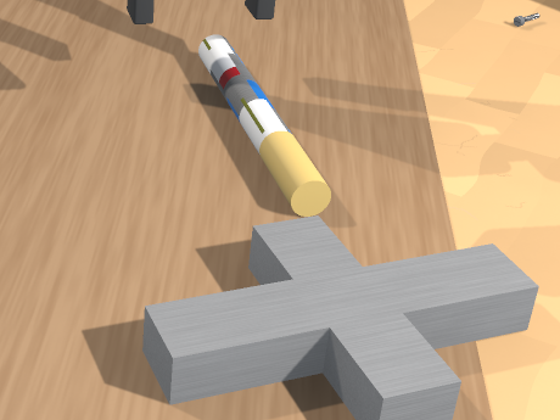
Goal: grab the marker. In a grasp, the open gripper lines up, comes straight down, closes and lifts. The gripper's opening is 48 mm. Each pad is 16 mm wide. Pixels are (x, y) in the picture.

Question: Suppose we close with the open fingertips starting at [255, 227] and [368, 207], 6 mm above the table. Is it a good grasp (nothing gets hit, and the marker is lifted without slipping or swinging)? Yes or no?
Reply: No
